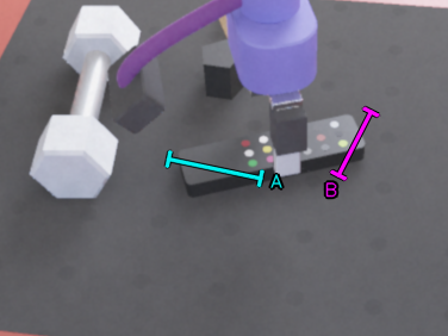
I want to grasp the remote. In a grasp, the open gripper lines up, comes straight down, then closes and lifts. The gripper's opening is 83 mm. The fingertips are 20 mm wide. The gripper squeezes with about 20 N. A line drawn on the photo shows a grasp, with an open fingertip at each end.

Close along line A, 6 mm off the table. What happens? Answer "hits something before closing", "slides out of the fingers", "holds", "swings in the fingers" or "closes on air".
hits something before closing
